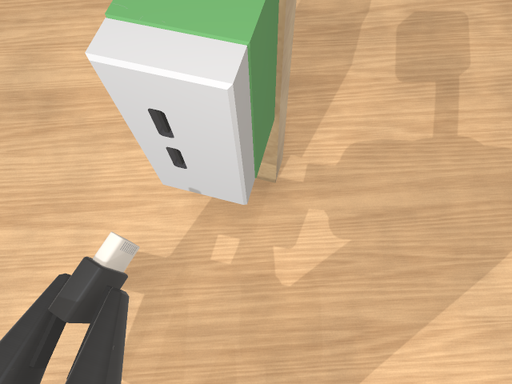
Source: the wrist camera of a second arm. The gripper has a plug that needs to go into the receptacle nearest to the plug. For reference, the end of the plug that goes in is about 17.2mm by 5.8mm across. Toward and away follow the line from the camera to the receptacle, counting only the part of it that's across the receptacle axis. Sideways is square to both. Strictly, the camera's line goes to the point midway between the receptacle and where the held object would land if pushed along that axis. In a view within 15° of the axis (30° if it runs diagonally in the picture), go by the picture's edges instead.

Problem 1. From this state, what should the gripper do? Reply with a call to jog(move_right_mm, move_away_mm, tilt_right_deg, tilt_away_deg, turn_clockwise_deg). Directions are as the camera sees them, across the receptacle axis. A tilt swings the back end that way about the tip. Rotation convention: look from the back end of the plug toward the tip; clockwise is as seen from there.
jog(6.0, 1.3, 11, -11, 3)
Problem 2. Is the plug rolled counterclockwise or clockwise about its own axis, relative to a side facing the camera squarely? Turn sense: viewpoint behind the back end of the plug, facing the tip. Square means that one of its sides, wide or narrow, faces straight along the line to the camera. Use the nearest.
Counterclockwise
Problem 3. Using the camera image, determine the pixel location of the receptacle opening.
(176,158)
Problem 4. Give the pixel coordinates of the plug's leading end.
(126,239)
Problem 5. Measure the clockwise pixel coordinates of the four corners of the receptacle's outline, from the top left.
(164,146), (179,149), (187,169), (174,166)
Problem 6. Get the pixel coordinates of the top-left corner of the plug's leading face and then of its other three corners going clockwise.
(109,230), (129,240), (141,247), (122,238)
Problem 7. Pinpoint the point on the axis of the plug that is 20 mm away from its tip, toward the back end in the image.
(94,286)
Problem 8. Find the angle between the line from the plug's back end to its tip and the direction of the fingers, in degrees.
16
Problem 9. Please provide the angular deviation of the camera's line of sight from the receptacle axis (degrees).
67
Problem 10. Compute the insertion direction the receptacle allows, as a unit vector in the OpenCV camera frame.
[0.27, -0.89, 0.38]
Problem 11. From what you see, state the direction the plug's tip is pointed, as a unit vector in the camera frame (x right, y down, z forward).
[0.50, -0.83, 0.24]
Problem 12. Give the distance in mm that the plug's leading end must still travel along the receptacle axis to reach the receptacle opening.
39 mm
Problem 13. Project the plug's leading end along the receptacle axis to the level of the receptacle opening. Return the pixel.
(163,151)
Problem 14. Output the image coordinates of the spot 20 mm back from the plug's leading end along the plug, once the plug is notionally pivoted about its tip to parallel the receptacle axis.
(104,291)
